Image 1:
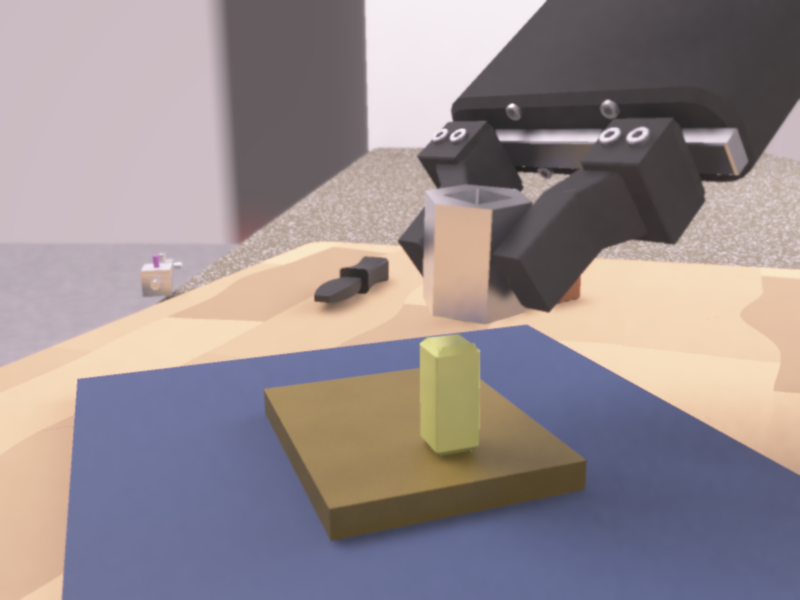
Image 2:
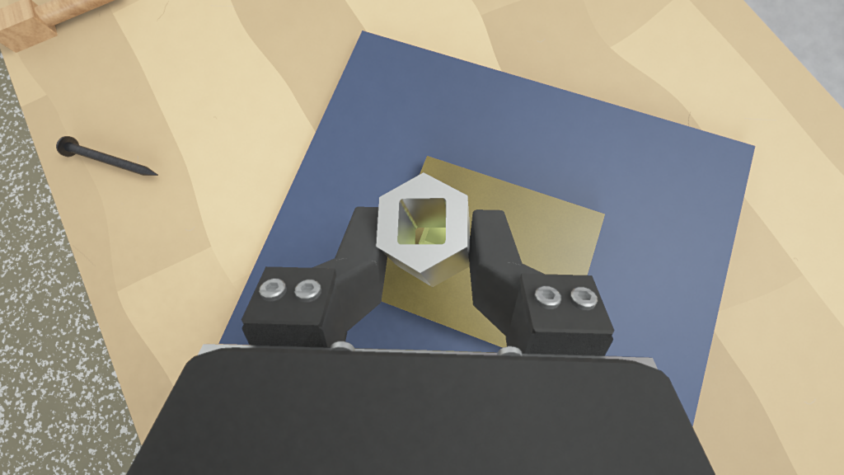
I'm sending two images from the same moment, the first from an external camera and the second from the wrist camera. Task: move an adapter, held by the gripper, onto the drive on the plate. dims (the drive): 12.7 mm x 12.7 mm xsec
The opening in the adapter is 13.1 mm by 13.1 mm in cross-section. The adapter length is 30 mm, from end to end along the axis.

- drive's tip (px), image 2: (440, 233)

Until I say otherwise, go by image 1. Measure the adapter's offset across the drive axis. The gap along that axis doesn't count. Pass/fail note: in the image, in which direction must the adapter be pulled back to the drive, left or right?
Left

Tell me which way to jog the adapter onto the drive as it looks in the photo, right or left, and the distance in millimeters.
Left, 6.1 millimeters

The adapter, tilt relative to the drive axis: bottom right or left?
left
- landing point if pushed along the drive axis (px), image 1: (472, 337)
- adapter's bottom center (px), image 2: (433, 246)
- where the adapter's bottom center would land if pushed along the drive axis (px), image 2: (434, 250)

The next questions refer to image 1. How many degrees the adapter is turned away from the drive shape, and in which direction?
19° counterclockwise

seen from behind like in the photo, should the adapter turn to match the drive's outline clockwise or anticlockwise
clockwise

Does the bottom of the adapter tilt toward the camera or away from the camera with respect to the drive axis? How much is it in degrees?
away, 5 degrees

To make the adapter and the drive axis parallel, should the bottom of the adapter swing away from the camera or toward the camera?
toward
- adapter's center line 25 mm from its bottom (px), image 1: (477, 213)
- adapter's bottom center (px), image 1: (472, 305)
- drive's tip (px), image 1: (449, 340)
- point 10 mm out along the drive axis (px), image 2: (439, 226)
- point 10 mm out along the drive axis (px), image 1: (449, 304)
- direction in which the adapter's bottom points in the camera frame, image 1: [-0.02, 0.94, 0.34]
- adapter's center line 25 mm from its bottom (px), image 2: (424, 225)
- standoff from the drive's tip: 8.9 mm

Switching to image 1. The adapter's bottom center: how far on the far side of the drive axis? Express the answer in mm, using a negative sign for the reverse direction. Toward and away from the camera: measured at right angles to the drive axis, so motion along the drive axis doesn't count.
3.0

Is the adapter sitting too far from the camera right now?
Yes
